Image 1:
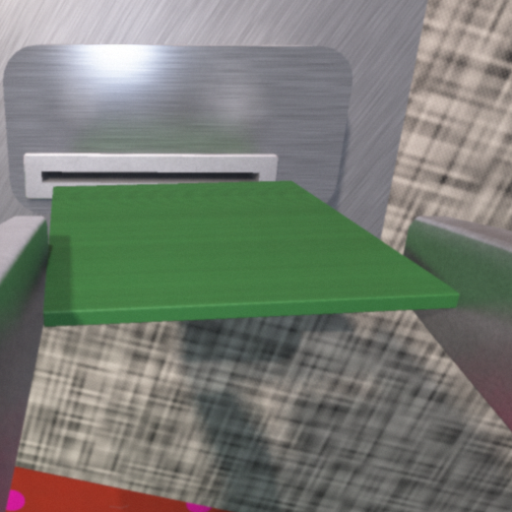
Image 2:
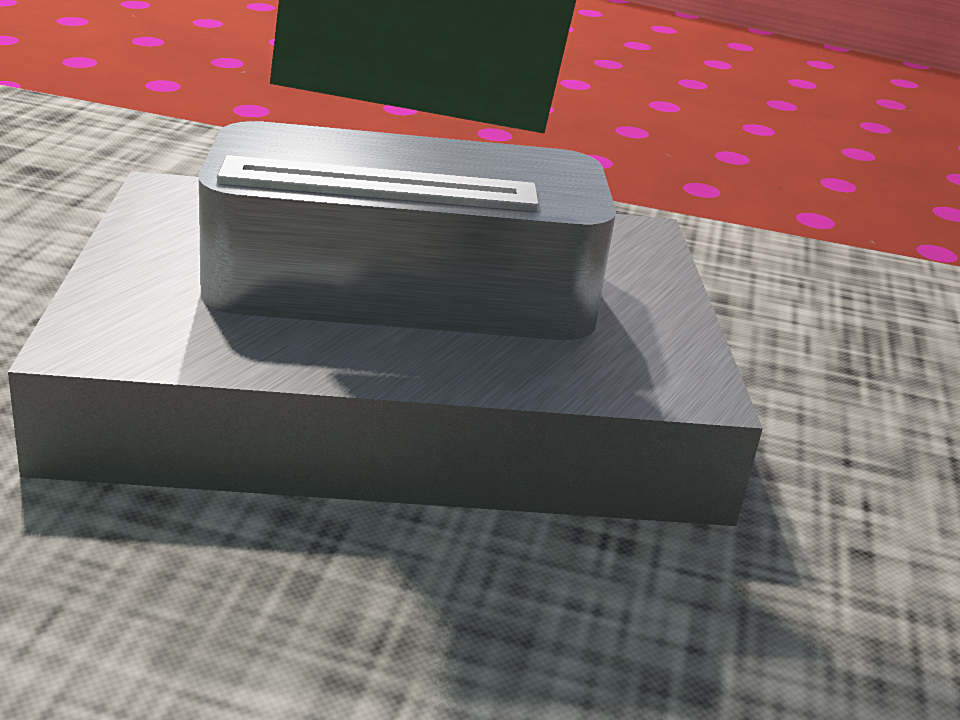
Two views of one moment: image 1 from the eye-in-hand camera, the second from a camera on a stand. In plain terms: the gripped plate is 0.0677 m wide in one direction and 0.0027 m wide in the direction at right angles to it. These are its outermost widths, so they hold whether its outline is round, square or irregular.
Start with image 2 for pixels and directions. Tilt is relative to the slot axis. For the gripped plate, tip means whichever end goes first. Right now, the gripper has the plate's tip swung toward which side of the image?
Left
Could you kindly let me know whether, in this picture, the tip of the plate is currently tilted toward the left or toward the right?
The tip is tilted toward the left.
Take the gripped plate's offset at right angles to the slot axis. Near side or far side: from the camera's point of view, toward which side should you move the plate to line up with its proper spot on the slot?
Near side
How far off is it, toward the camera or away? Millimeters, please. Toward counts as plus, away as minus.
-1.6 mm
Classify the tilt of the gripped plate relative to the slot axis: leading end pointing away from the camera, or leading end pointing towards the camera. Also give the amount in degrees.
Away, 1°
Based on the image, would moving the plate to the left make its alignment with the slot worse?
No
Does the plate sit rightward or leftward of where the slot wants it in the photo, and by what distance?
Rightward, 5.7 mm
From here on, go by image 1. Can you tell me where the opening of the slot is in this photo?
(150, 177)
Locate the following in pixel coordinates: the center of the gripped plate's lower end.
(174, 187)
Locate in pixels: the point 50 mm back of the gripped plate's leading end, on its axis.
(222, 258)
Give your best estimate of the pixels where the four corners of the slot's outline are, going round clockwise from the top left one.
(41, 171), (259, 172), (258, 183), (41, 182)
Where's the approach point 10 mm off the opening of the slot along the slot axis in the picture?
(152, 185)
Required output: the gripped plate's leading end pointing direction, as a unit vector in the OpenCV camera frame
[-0.09, -0.38, 0.92]
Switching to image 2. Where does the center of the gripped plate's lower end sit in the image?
(409, 107)
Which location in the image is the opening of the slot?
(380, 179)
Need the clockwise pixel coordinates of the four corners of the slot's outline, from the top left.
(243, 164), (516, 188), (517, 194), (241, 169)
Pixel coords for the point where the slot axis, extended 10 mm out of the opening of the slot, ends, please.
(383, 141)
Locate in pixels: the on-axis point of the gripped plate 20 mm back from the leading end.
(423, 27)
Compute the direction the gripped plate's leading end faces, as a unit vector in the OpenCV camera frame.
[-0.20, 0.84, 0.51]
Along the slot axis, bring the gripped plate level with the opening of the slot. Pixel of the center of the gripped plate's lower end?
(403, 178)
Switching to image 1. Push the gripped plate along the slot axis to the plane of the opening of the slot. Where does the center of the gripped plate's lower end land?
(168, 172)
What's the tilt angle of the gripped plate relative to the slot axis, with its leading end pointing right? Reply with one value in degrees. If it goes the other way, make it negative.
-5
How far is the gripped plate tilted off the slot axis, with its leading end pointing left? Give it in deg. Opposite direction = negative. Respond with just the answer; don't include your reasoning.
5
